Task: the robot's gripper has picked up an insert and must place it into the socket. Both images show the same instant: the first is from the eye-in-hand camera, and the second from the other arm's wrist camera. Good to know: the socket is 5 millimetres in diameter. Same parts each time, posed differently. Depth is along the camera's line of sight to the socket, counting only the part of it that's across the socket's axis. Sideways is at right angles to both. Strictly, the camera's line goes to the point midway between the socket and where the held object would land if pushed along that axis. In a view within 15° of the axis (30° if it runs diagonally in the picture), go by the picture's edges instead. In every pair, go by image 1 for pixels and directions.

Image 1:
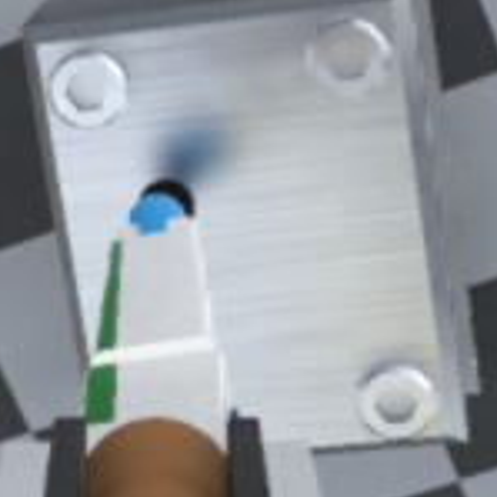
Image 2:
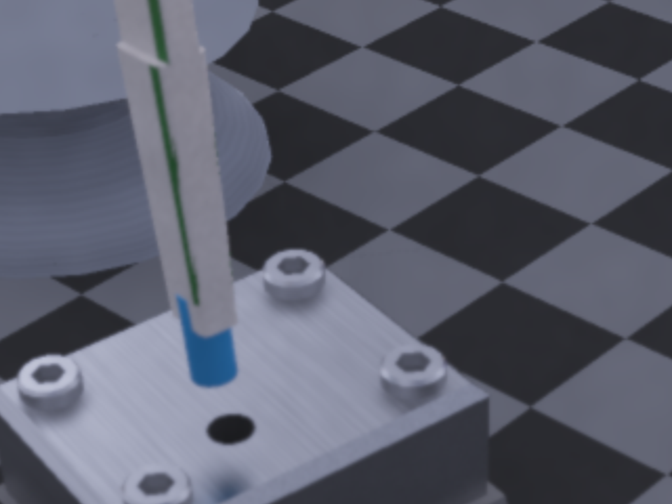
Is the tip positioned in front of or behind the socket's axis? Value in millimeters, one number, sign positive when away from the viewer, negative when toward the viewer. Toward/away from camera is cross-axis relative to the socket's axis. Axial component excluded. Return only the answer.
-1.0

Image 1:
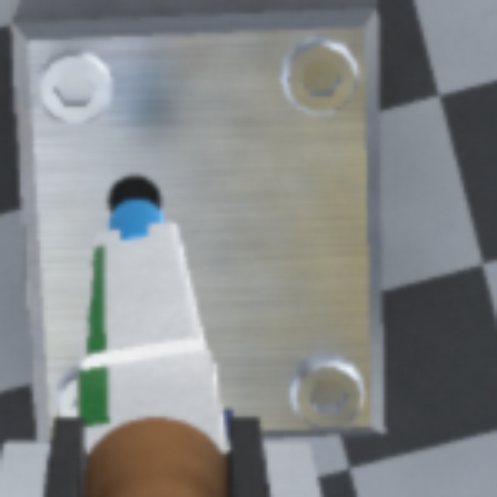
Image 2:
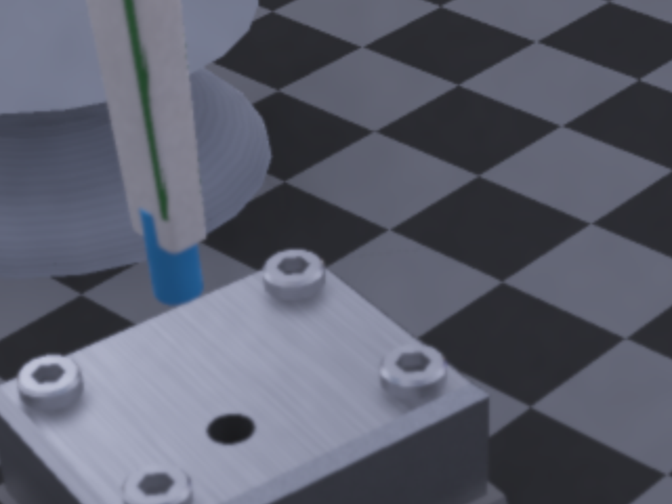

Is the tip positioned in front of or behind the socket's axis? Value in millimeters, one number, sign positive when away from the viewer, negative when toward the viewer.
-3.6

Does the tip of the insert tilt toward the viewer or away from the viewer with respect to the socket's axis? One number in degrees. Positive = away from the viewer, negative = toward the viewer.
+1

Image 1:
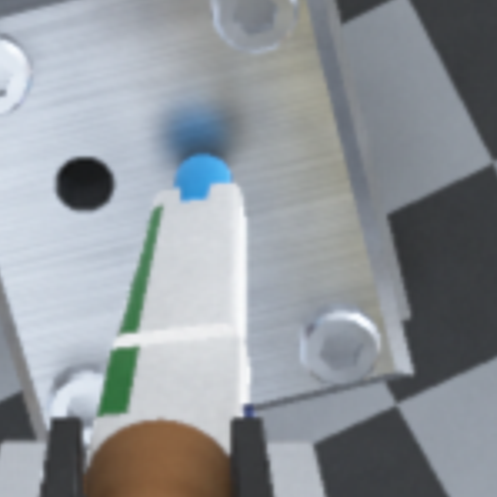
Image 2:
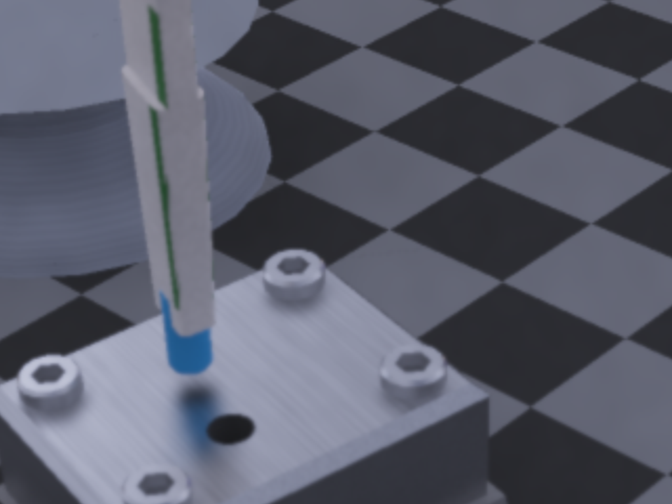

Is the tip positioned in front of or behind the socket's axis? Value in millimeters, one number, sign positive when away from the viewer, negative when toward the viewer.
-1.1

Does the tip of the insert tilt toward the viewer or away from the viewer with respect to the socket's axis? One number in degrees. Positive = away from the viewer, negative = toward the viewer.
0

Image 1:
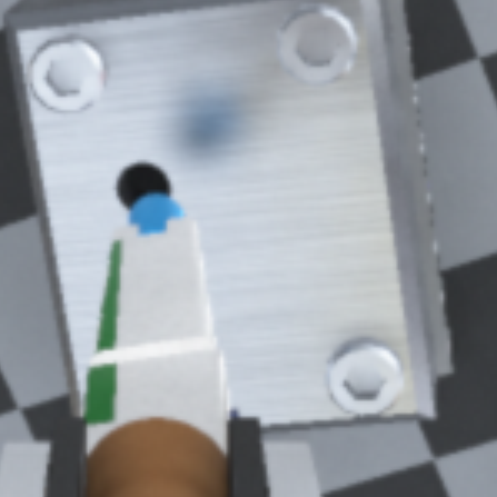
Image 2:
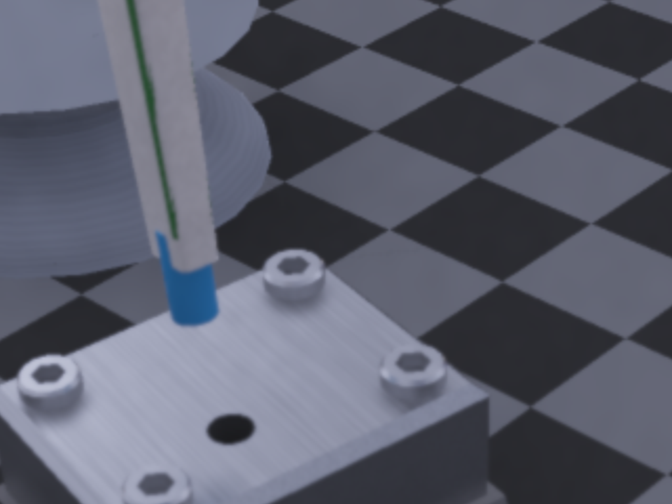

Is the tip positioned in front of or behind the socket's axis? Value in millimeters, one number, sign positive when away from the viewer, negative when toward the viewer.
-2.4

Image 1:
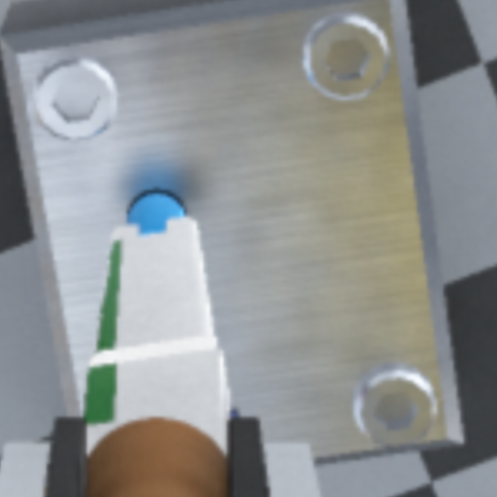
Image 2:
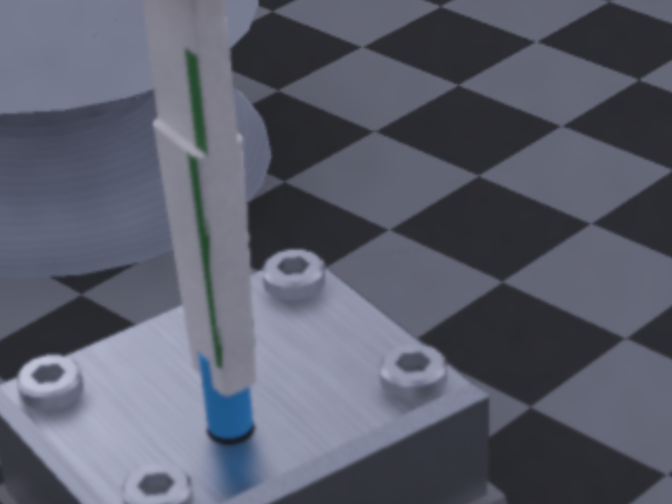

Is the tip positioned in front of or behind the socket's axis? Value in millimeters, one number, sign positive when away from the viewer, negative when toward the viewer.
0.0

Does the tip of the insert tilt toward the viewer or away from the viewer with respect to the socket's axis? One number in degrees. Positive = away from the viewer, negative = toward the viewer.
0

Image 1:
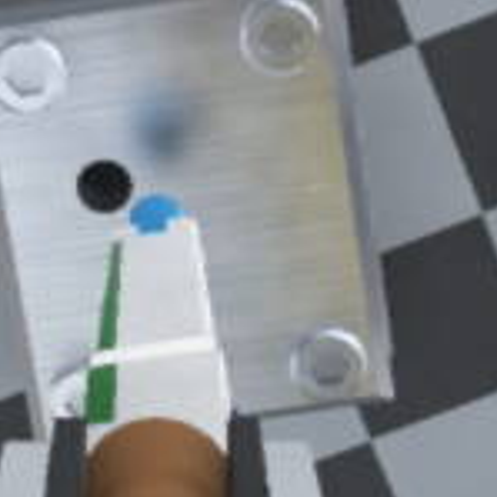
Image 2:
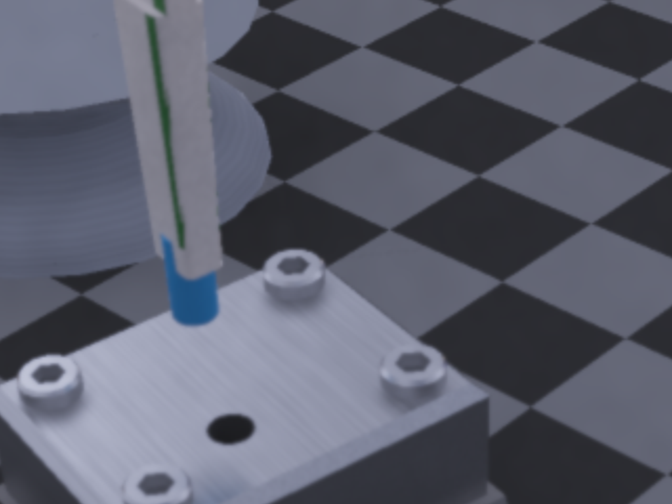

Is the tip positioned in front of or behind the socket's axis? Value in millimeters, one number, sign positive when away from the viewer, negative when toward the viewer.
-0.9

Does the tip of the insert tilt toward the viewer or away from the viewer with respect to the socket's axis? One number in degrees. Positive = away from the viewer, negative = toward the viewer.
0
